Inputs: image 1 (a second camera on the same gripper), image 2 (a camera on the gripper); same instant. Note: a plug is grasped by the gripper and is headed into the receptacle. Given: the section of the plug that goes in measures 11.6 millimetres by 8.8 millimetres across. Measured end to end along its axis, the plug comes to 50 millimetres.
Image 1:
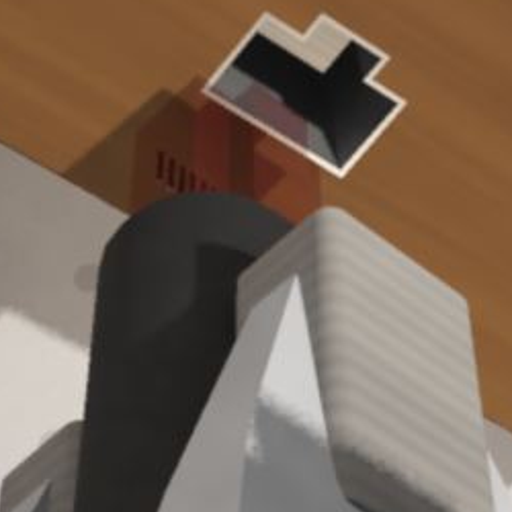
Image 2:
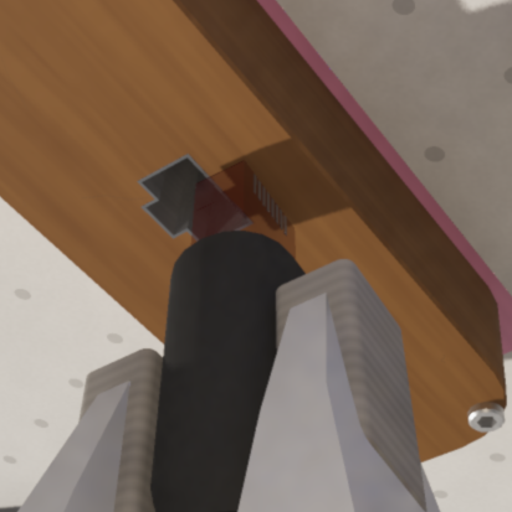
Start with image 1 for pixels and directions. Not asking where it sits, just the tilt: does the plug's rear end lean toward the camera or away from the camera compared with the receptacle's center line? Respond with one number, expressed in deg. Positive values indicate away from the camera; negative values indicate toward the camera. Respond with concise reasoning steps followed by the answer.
Tip at (228, 146)
20 mm back along its center line: (225, 334)
If it were straight, that would be at (242, 310)
The difference has a component of 22.5 px away from the camera
At about 12.84 px/mm, that's 22.5 / 12.84 = 1.8 mm
Its rear end leans asin(1.8 / 20) = 5° that way, so its tip points toward the camera
Final answer: 5

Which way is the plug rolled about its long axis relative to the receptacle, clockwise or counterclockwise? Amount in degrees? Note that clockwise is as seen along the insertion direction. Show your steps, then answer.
Across its tip, its midline runs from (166, 101) to (288, 188)
Matched to the receptacle, that would run from (162, 106) to (293, 184)
So it's rolled about 5° clockwise
Final answer: Clockwise, 5 deg

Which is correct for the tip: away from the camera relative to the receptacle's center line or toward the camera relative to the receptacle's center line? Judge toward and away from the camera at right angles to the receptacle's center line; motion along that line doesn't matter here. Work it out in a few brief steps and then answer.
Image 1: tip at (228, 146), receptacle at (304, 96)
Image 2: tip at (246, 205), receptacle at (196, 202)
Let g be the gap along the axis, d the offset away from image 1's camera, and s the offset to the right in image 1
s ≈ -5.8 mm
In image 1 it looks 2.7 mm out along the axis: 0.5 g + 0.87 d + 0.04 s = 2.7
In image 2 it looks -0.8 mm out along the axis: 0.66 g - 0.75 d - 0.01 s = -0.8
Solving: g = 1.5 mm, d = 2.5 mm
Final answer: Away

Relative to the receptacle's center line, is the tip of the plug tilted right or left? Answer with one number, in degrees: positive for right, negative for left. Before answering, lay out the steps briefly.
Tip at (228, 146)
20 mm back along its center line: (225, 334)
If it were straight, that would be at (242, 310)
The difference has a component of 20.7 px left
At about 15.95 px/mm, that's 20.7 / 15.95 = 1.3 mm
Its rear end leans asin(1.3 / 20) = 4° that way, so its tip points right
Final answer: 4
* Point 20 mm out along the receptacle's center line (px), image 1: (329, 253)
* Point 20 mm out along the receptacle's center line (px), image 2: (172, 323)
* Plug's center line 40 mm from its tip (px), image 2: (241, 468)
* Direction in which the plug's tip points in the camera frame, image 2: [-0.05, -0.60, 0.80]
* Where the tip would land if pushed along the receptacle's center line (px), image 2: (247, 196)
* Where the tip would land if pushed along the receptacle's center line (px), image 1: (227, 135)

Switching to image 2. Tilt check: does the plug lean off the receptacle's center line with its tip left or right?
Left

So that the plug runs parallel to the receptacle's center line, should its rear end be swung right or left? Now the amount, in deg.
Left, 4 deg
